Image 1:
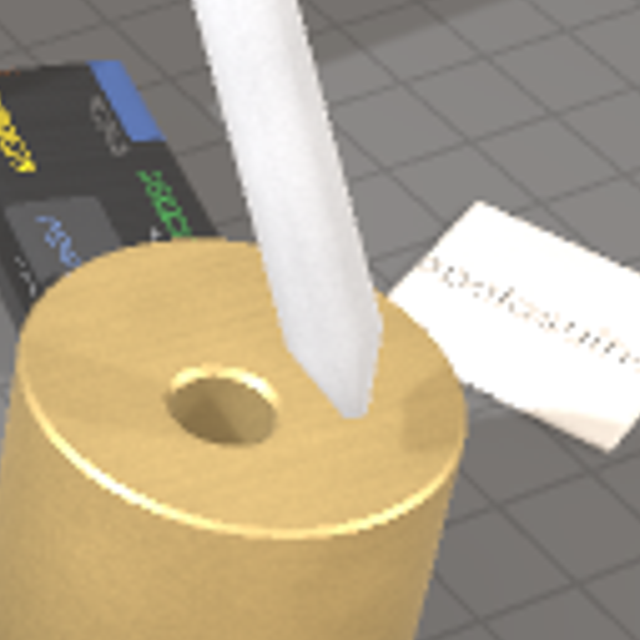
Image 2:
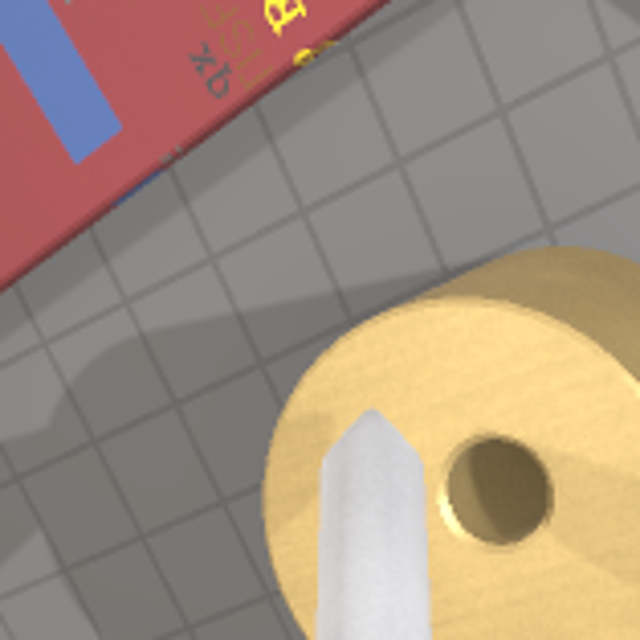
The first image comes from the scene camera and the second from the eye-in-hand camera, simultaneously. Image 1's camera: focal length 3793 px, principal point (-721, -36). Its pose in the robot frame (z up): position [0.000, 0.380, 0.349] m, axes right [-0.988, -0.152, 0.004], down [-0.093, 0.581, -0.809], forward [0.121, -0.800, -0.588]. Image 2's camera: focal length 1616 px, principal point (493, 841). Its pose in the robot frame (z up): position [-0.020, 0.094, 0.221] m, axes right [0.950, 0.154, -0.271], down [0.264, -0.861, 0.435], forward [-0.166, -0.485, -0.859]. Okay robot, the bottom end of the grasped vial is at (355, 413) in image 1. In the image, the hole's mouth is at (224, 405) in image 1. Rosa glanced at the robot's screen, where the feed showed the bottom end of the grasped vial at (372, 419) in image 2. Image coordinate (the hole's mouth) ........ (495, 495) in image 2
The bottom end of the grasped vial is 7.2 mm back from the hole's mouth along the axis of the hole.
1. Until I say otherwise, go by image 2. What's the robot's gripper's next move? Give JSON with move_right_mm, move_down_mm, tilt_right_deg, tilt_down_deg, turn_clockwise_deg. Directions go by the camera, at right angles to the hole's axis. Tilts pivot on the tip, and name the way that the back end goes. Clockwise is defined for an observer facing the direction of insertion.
{"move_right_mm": 11.9, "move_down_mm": 9.2, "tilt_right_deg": -18, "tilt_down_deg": -22, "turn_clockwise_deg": 0}
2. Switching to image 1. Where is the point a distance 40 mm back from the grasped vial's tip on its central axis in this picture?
(268, 89)
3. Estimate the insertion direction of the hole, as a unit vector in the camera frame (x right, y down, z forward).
[0.00, 0.81, 0.59]
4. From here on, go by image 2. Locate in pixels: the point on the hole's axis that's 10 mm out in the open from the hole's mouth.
(470, 518)
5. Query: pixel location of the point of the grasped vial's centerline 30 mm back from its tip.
(373, 603)
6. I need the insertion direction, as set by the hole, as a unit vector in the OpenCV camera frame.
[0.27, -0.44, 0.86]
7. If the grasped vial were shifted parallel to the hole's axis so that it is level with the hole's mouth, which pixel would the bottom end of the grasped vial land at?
(393, 406)
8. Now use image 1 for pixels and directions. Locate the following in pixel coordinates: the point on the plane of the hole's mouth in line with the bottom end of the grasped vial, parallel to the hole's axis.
(344, 460)
